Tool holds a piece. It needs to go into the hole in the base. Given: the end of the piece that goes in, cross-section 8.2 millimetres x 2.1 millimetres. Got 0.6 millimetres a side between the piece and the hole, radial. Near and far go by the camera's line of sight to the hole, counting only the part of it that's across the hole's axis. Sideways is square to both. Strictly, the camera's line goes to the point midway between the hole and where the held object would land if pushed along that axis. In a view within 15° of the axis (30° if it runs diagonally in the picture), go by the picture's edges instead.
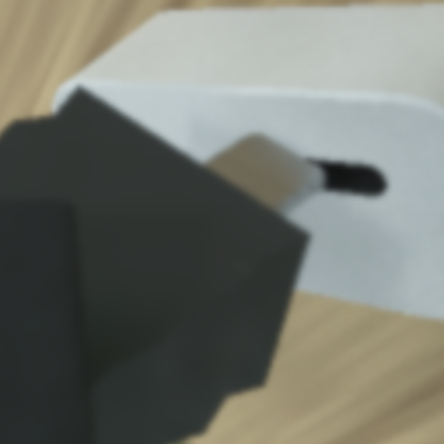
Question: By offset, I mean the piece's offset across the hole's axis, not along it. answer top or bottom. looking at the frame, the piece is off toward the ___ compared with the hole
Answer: top

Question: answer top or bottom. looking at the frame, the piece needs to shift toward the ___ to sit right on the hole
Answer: bottom

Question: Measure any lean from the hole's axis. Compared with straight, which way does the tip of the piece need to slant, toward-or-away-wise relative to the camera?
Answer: Away from the camera

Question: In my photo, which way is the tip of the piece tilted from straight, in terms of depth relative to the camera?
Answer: Toward the camera

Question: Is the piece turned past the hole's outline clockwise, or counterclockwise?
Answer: clockwise

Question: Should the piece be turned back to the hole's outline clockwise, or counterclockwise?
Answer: counterclockwise

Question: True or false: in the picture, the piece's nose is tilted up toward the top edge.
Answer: False

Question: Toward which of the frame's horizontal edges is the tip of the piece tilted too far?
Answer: Toward the bottom edge
